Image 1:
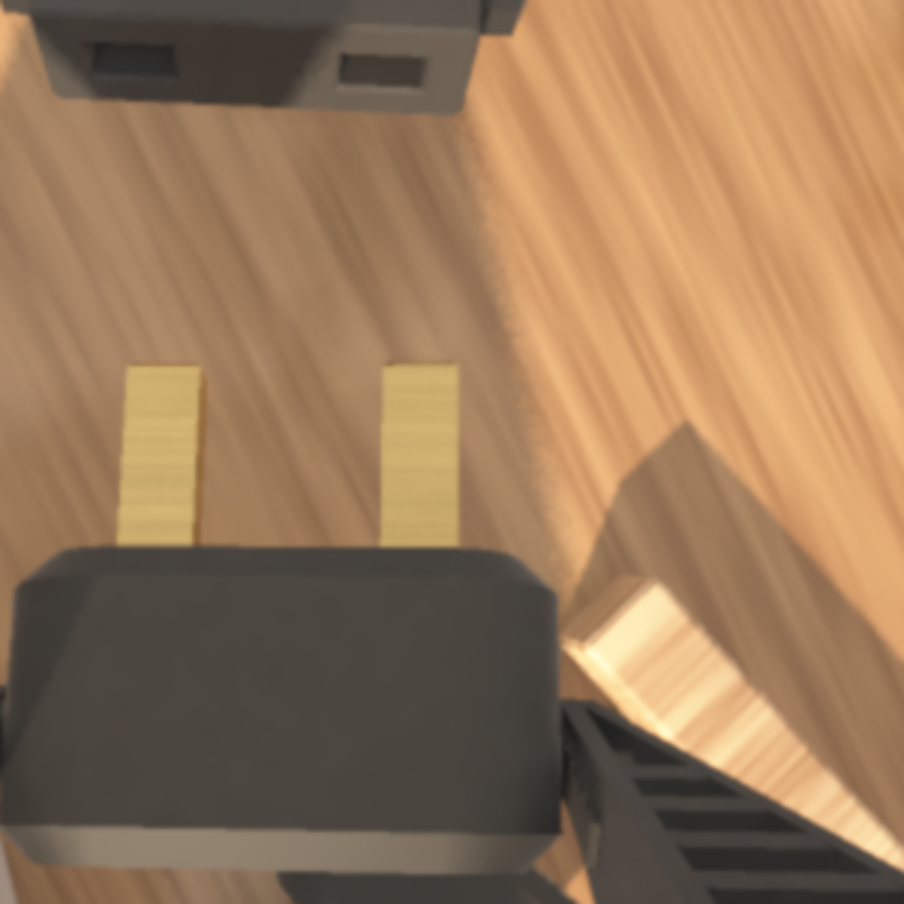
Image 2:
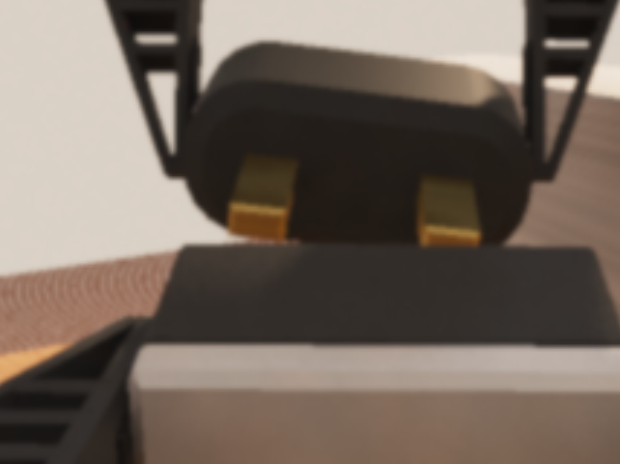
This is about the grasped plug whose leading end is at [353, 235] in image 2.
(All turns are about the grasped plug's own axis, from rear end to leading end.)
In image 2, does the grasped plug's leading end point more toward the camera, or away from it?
toward
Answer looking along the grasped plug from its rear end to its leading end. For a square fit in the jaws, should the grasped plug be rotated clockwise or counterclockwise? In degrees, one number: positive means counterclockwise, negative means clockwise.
-7
